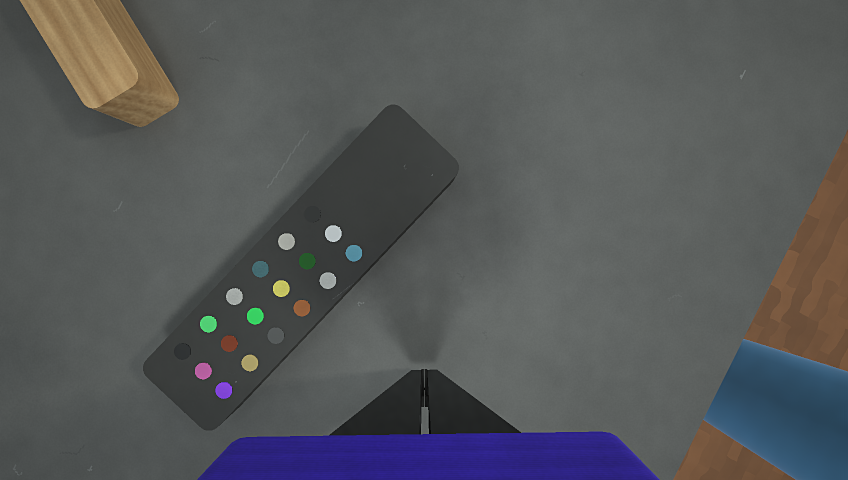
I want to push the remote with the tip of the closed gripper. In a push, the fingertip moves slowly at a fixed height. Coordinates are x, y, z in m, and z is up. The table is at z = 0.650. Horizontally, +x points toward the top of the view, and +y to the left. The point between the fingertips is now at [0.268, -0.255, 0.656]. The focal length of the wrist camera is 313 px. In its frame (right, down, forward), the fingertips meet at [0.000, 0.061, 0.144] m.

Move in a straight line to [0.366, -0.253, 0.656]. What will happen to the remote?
It slides, and turns counterclockwise by about 15° (seen from above).

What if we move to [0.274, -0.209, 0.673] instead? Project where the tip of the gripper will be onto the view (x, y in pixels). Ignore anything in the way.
[309, 376]

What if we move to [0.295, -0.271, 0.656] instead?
[459, 314]
